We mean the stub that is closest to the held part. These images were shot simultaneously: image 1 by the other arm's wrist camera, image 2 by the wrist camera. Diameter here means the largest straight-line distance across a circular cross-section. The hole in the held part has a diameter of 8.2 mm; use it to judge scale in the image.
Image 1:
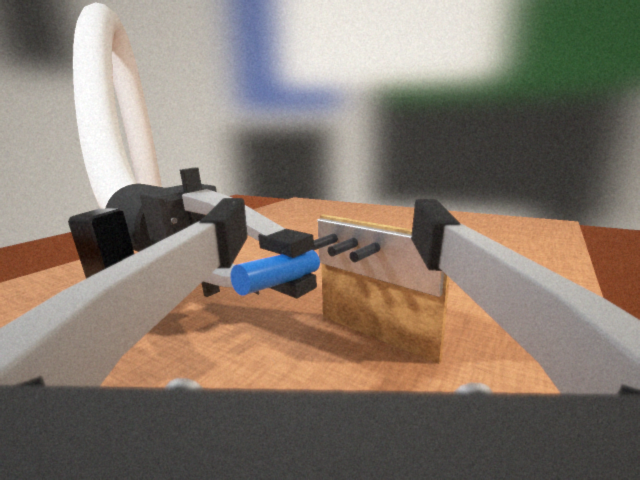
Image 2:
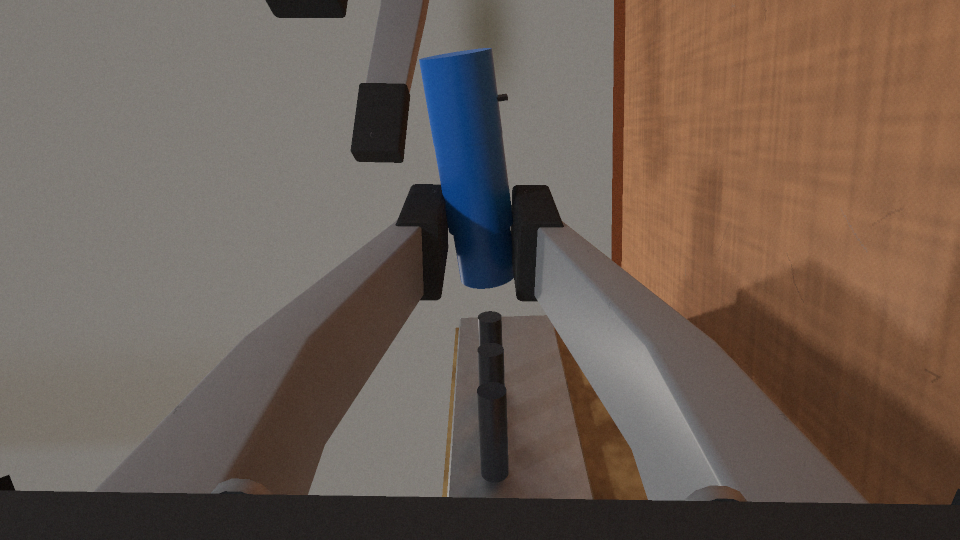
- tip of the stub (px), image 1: (331, 251)
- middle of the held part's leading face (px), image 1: (311, 260)
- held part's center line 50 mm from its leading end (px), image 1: (251, 277)
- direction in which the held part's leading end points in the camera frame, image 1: [0.65, -0.16, 0.74]
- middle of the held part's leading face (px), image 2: (488, 277)
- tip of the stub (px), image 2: (490, 349)
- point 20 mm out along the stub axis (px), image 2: (488, 286)
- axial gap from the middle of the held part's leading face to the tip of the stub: 22.1 mm
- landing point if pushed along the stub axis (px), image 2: (491, 347)
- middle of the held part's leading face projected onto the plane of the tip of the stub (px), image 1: (332, 252)
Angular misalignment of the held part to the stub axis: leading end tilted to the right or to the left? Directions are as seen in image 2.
right
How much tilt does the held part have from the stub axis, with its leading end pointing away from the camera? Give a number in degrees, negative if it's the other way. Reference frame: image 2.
0
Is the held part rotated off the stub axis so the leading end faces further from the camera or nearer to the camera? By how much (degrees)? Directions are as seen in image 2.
0 degrees
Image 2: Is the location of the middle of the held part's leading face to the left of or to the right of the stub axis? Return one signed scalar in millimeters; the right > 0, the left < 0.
0.2
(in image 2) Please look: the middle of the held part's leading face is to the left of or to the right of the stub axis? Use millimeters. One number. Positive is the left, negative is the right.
-0.2
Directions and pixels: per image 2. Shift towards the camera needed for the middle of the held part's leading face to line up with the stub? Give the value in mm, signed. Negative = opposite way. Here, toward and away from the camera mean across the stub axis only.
1.3
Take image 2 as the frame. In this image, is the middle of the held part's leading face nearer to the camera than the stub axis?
no
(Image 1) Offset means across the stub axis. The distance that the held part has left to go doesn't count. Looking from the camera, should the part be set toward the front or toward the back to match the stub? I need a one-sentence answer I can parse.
It should be set toward the back.
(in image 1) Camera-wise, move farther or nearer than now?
Farther
